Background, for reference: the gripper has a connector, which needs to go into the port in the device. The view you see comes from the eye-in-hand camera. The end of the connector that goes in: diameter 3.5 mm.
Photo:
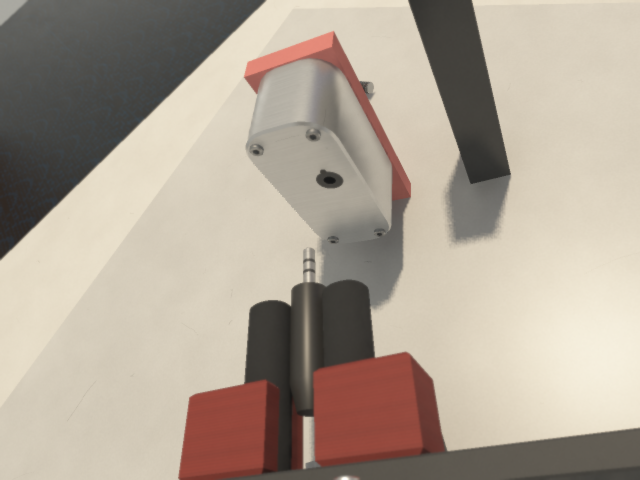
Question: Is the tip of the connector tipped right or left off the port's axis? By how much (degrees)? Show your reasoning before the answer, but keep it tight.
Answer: Tip at (309, 249)
30 mm back along its center line: (310, 345)
If it were straight, that would be at (297, 349)
The difference has a component of 12.5 px right
At about 3.84 px/mm, that's 12.5 / 3.84 = 3.3 mm
Its back end leans asin(3.3 / 30) = 6° that way, so its tip points left
So: Left, 6°

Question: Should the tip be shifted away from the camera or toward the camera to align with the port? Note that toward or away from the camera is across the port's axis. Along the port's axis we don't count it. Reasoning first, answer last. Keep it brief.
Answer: Tip at (309, 249), port at (329, 180)
Gap along the axis ≈ 24.1 mm
Pushed straight in, it lands at (316, 183)
Its miss has a component of 5.0 px away from the camera
Scale that way ≈ 1.89 px/mm
Offset = 5.0 / 1.89 = 2.6 mm
So: Toward

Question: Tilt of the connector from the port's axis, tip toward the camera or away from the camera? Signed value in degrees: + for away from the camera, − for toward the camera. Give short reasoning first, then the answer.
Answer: Tip at (309, 249)
30 mm back along its center line: (310, 345)
If it were straight, that would be at (297, 349)
The difference has a component of 3.6 px toward the camera
At about 1.16 px/mm, that's 3.6 / 1.16 = 3.1 mm
Its back end leans asin(3.1 / 30) = 6° that way, so its tip points away from the camera
So: +6
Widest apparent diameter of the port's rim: 12 px
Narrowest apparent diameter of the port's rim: 7 px
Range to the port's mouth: 15.2 cm
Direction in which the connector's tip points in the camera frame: [-0.02, -0.81, 0.59]
